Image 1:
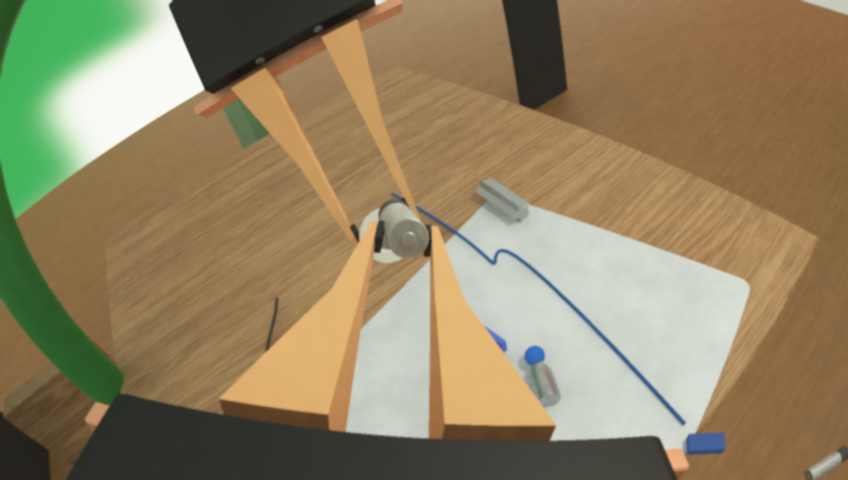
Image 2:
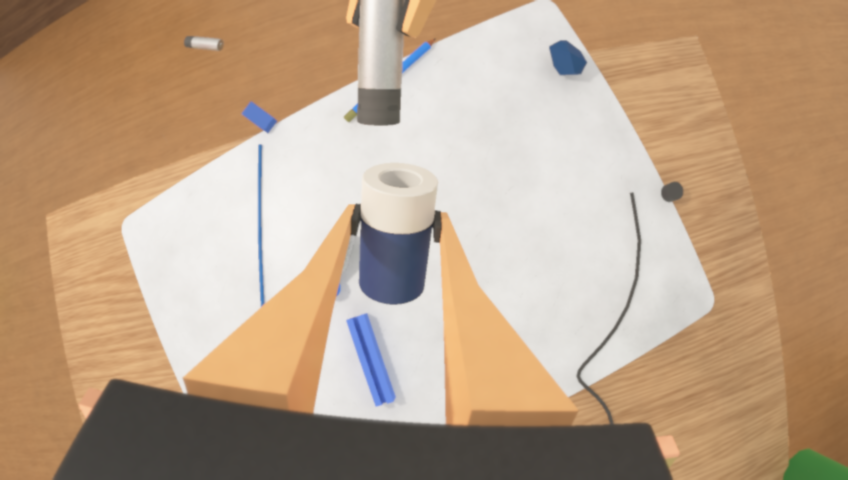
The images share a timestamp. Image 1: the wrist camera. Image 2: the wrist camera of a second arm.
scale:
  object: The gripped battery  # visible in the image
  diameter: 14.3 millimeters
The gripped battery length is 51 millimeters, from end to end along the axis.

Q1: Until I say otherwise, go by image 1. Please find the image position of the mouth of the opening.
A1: (387, 235)
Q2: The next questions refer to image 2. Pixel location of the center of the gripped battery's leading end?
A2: (378, 123)
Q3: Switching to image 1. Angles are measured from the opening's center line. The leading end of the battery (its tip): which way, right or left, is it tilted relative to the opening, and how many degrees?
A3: Left, 8°
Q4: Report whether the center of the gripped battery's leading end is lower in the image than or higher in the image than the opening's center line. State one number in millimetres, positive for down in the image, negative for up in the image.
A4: -10.8
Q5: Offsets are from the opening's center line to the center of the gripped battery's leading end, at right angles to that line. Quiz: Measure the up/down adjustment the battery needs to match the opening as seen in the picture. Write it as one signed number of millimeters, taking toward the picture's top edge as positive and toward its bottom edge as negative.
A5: -10.8 mm
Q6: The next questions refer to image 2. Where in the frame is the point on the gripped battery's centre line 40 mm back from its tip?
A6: (382, 2)
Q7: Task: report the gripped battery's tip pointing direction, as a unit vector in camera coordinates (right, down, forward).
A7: [-0.05, 0.93, 0.37]
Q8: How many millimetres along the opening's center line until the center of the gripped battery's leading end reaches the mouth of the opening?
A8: 23.0 mm
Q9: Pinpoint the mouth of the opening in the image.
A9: (400, 177)
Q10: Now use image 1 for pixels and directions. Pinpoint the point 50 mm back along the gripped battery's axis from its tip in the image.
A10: (408, 238)
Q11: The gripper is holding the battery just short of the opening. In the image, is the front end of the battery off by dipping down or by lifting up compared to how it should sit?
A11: up
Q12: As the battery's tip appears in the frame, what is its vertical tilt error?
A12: Tip tilted up
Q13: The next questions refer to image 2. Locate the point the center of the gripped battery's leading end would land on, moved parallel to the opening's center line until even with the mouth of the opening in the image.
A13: (374, 184)
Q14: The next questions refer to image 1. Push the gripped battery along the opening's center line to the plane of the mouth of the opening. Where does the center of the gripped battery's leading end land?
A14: (395, 213)
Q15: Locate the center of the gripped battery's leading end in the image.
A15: (394, 214)
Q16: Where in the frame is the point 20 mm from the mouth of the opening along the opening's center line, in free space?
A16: (384, 238)
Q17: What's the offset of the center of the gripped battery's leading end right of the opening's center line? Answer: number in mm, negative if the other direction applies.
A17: 4.3
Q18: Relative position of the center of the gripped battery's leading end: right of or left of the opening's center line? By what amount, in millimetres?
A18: right, 4.3 mm
